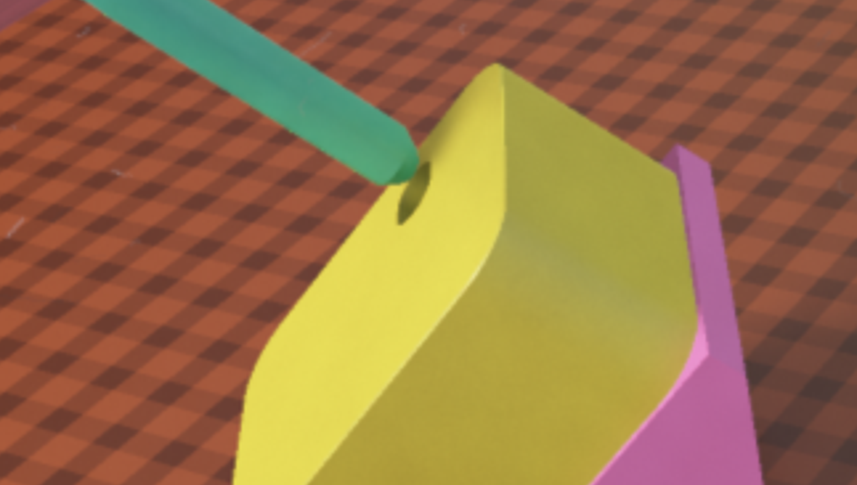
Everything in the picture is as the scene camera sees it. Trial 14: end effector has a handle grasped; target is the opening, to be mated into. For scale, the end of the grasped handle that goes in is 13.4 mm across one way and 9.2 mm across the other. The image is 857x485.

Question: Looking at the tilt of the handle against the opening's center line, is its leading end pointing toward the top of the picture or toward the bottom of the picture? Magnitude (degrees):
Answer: 2° down
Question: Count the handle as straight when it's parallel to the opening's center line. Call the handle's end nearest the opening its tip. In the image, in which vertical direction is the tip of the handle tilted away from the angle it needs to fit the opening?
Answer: Down
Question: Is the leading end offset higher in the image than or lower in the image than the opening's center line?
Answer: Higher
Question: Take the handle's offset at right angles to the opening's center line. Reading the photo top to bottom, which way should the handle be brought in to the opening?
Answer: Toward the bottom
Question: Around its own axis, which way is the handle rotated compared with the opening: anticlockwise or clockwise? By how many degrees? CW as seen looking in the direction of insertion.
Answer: 0°
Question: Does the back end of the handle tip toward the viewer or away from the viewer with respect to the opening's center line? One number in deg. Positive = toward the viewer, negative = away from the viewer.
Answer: 8
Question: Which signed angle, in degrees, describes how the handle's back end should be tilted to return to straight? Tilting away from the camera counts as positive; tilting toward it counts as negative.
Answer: +8°
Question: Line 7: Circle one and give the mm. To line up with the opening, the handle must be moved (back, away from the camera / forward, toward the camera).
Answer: Forward, toward the camera, 3.0 mm
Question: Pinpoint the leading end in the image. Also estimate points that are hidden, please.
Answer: [408, 166]
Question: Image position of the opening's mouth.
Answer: [414, 193]
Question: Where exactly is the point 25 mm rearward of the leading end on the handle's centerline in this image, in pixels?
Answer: [291, 92]
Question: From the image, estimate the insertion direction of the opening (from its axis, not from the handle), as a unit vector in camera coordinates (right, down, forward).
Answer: [0.79, 0.49, 0.37]
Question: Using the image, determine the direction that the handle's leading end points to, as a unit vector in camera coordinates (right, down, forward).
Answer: [0.71, 0.49, 0.50]
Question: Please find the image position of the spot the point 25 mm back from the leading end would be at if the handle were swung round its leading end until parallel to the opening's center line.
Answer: [283, 92]
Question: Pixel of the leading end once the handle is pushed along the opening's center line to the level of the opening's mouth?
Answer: [420, 173]
